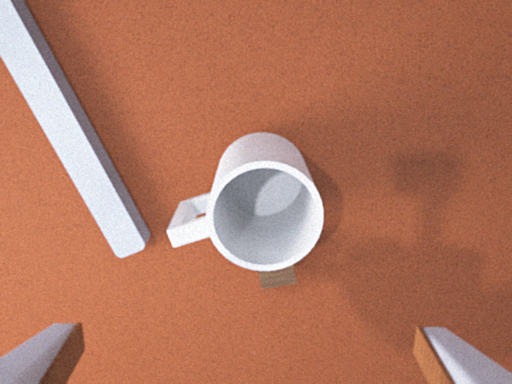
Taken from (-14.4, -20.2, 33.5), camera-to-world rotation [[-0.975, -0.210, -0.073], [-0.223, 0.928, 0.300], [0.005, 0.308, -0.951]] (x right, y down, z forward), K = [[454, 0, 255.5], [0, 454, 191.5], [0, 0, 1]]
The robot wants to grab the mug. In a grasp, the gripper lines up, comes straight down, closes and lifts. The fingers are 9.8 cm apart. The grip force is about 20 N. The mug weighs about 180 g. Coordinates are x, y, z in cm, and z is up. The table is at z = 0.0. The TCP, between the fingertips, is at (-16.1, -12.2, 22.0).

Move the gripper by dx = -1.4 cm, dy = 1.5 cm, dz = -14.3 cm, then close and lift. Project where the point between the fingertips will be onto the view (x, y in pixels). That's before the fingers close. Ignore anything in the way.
(268, 218)

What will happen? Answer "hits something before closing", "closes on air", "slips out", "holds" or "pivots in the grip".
holds
